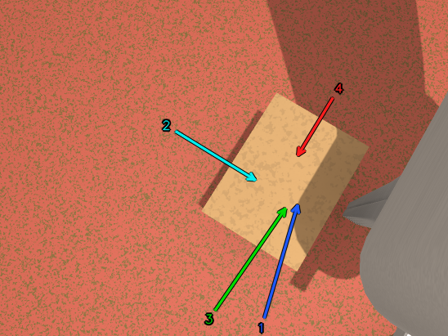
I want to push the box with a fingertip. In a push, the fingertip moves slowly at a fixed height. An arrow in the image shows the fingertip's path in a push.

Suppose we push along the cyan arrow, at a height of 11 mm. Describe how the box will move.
It slides along with almost no turn.
